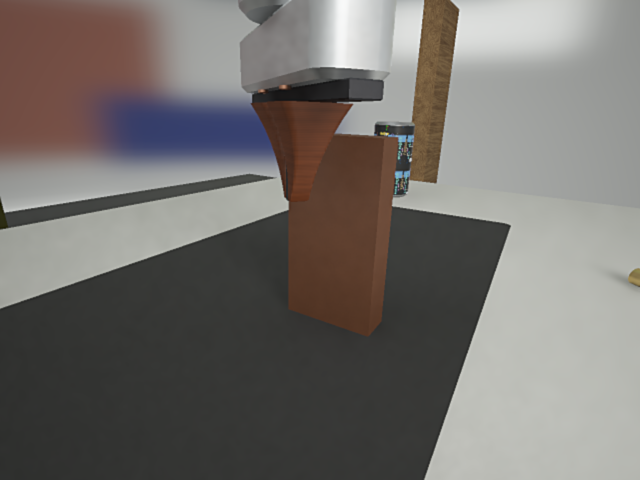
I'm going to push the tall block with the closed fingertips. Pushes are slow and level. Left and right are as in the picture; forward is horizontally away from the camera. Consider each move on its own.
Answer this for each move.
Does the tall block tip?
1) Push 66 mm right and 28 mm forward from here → Yes.
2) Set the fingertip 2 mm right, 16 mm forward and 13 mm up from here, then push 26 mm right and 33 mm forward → Yes.
